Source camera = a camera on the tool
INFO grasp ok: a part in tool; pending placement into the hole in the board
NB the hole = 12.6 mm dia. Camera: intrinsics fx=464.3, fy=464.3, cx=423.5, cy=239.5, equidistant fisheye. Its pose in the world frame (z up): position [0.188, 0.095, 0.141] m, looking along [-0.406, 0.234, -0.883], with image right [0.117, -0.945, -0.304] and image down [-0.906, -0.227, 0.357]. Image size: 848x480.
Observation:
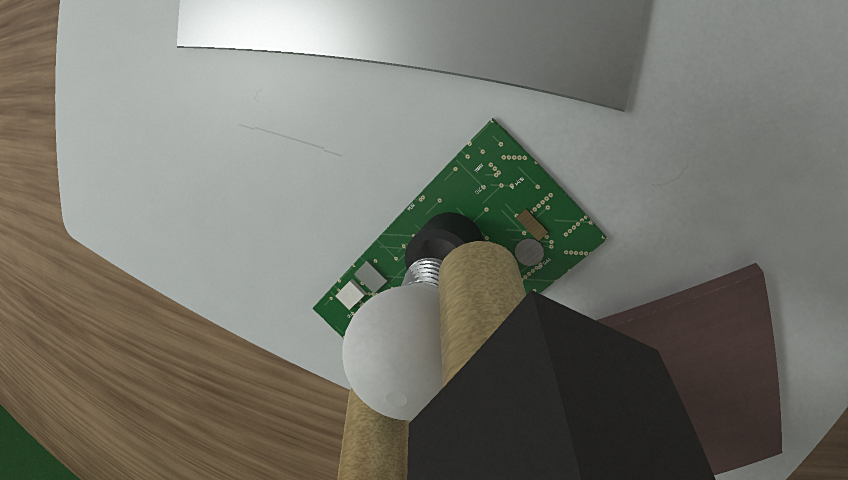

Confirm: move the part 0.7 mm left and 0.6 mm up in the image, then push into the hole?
Not yet. Swing the part's rear end 9° left and 3° up in the image, pivoting on its leading end. Then make that move, and guide it straight in.

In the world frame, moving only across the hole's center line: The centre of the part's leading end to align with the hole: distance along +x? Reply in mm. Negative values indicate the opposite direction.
0.5

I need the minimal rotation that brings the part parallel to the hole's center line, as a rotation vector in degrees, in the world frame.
[-9, 2, 0]

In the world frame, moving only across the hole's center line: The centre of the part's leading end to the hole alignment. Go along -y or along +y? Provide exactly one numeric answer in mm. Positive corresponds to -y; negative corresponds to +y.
-0.8

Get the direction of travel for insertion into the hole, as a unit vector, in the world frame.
[0.00, 0.00, -1.00]

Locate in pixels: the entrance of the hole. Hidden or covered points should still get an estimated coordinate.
(438, 262)

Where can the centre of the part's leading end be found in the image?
(431, 279)

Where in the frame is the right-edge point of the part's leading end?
(457, 281)

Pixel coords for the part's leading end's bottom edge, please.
(431, 301)

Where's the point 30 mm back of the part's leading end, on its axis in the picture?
(406, 365)

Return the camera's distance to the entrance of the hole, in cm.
11.1 cm

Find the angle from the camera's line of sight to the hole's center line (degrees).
29°

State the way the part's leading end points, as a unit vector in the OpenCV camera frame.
[0.16, -0.42, 0.90]

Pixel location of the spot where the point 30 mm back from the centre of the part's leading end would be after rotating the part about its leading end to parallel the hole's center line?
(380, 355)

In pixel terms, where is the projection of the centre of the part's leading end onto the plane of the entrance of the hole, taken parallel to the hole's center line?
(441, 265)
